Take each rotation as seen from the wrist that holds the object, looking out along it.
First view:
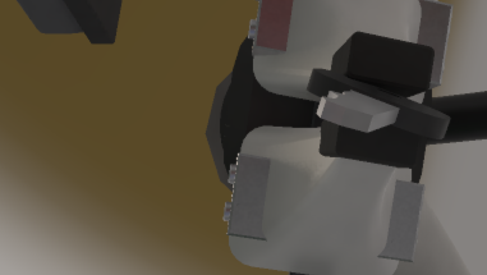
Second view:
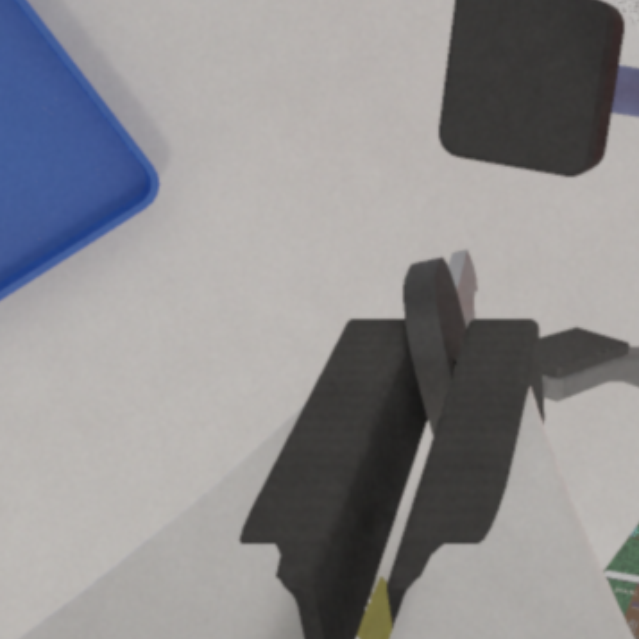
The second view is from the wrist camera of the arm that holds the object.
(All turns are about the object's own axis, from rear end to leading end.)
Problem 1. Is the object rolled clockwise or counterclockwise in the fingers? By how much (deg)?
counterclockwise, 11°
